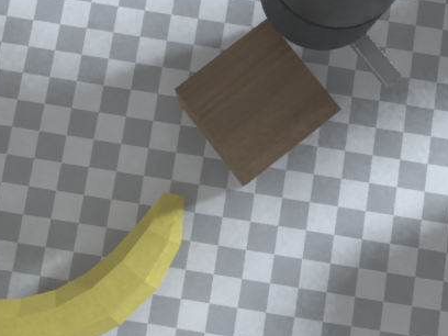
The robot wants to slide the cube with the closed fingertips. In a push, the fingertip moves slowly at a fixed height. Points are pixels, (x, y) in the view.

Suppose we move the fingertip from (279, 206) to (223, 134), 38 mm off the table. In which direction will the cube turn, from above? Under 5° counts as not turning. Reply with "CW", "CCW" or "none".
CW
